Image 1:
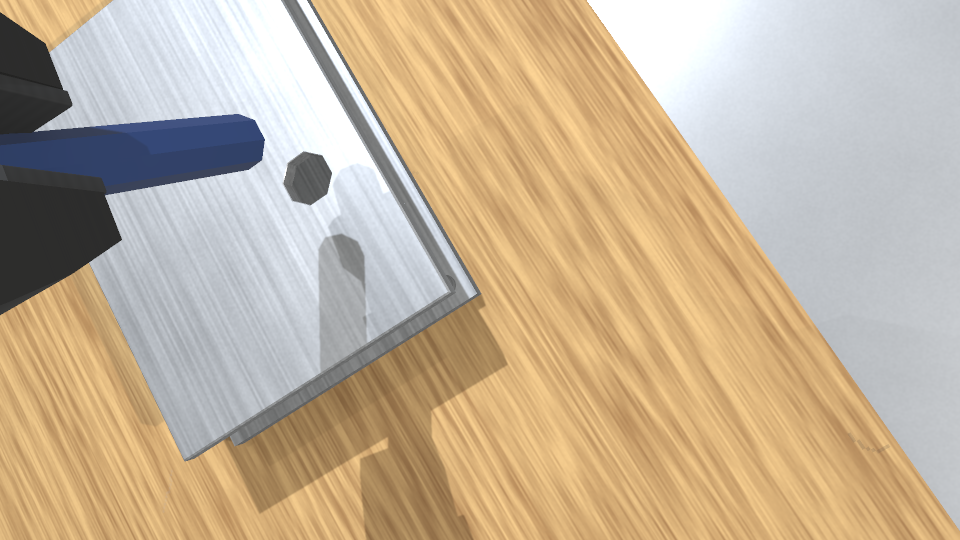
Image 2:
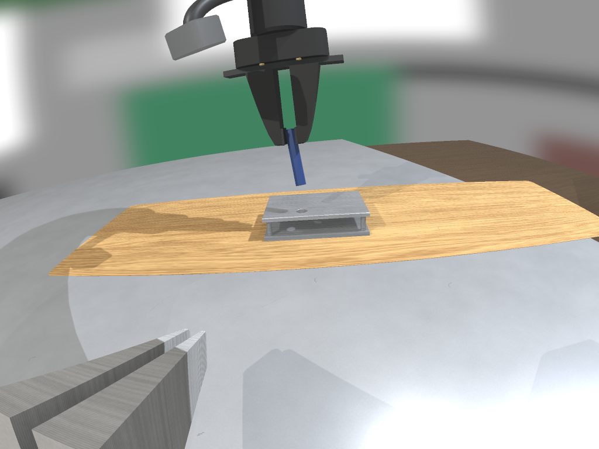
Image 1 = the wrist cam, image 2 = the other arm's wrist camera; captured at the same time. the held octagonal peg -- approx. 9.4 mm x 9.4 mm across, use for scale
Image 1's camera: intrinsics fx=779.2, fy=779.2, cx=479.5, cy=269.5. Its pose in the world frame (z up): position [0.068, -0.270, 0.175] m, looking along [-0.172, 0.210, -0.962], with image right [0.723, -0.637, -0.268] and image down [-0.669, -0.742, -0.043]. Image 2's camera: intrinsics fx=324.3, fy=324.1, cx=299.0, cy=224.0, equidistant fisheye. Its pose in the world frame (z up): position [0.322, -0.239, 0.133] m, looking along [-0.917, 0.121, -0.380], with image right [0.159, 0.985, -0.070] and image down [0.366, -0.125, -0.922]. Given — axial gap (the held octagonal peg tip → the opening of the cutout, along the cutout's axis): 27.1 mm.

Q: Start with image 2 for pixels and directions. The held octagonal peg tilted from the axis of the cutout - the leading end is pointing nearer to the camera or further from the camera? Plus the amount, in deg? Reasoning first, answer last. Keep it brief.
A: If it were straight, the held octagonal peg would be seen about 75° from end-on
It's seen about 93° from end-on
Its back end leans 93 - 75 = 18° further from the camera, so its leading end points nearer to the camera
Final answer: 18° nearer

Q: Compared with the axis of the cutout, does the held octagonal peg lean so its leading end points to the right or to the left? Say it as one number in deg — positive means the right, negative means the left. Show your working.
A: Leading end at (301,185)
50 mm back along its center line: (291,134)
If it were straight, that would be at (297,132)
The difference has a component of 6.5 px to the left
At about 1.07 px/mm, that's 6.5 / 1.07 = 6.1 mm
Its back end leans asin(6.1 / 50) = 7° that way, so its leading end points to the right
Final answer: +7

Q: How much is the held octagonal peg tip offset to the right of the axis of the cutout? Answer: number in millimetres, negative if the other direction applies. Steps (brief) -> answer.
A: Leading end at (301,185), cutout at (301,210)
Gap along the axis ≈ 27.1 mm
Pushed straight in, it lands at (302,211)
Its miss has a component of 1.1 px to the right
Scale that way ≈ 1.02 px/mm
Offset = 1.1 / 1.02 = 1.1 mm
Final answer: +1.1

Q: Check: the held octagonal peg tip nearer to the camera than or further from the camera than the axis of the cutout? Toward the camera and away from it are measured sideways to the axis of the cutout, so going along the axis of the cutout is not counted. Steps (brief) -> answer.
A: Image 2: leading end at (301,185), cutout at (301,210)
Image 1: leading end at (243,142), cutout at (307,178)
Let g be the gap along the axis, d the offset away from image 2's camera, and s the offset to the right in image 2
s ≈ 1.0 mm
In image 2 it looks 24.6 mm out along the axis: 0.94 g + 0.34 d = 24.6
In image 1 it looks -2.7 mm across the axis (down is positive): 0.79 d - 0.62 s = -2.7
Solving: g = 27.1 mm, d = -2.6 mm
Final answer: nearer

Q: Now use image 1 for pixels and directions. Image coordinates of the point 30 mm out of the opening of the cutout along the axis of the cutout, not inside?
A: (226,152)

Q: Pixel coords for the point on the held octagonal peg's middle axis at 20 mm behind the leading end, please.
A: (155,153)

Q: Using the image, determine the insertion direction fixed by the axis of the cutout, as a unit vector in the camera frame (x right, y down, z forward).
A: [0.27, 0.04, 0.96]

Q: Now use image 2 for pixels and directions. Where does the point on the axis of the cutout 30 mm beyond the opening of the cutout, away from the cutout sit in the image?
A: (299,181)

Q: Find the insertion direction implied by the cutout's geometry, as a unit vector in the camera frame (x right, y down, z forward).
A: [0.07, 0.92, 0.38]

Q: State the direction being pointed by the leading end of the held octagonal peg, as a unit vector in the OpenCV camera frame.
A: [0.19, 0.98, 0.07]

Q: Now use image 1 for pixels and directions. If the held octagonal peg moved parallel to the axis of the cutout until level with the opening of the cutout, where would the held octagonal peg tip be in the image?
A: (314,167)

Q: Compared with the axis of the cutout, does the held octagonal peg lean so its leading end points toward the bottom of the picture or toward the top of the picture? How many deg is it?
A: 19° up

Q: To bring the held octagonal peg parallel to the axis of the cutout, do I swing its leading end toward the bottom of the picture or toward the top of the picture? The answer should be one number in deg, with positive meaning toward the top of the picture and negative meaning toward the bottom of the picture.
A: -19
